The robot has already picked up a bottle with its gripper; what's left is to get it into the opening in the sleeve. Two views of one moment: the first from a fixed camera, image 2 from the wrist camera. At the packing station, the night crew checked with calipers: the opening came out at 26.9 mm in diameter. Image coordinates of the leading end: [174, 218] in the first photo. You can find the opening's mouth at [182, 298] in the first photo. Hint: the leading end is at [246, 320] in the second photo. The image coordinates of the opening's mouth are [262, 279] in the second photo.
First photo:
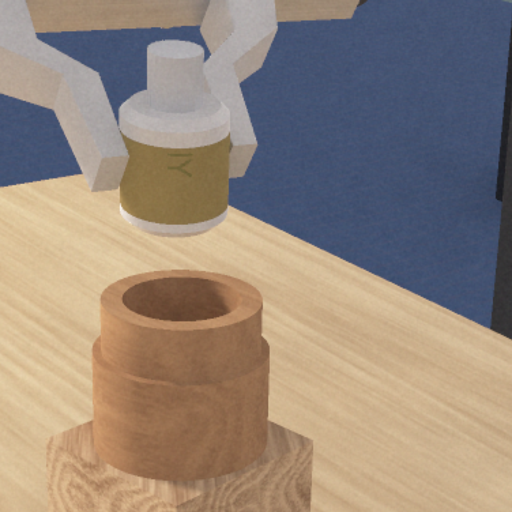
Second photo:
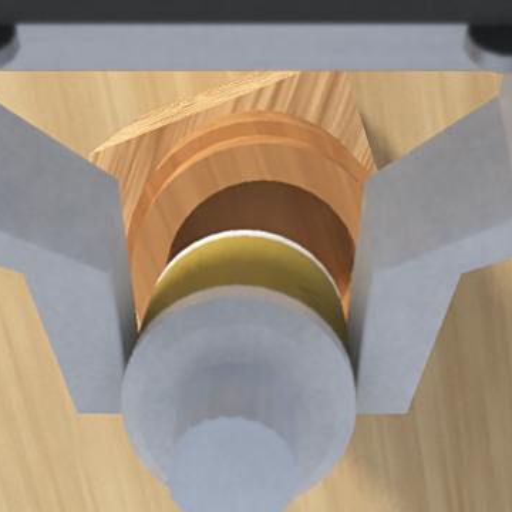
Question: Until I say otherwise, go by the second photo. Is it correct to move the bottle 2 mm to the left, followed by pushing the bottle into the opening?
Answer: No. That move goes the wrong way. Swing the bottle's rear end 2 degrees to the right and 6 degrees toward the top of the picture, pivoting on its leading end. Move the bottle 2 mm to the right. Then guide it straight in.
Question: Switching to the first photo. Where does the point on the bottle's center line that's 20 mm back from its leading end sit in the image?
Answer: [174, 134]
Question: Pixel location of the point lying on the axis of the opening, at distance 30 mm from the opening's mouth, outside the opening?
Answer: [183, 172]
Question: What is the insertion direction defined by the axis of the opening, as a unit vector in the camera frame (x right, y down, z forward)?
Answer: [-0.08, 0.92, 0.39]
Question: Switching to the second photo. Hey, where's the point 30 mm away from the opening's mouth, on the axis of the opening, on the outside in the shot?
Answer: [267, 336]
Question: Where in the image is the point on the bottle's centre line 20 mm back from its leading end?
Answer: [240, 388]
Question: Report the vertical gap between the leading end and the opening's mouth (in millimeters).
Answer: 20
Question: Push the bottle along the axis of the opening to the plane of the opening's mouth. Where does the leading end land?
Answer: [245, 284]
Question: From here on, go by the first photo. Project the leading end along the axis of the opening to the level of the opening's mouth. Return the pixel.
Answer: [173, 301]
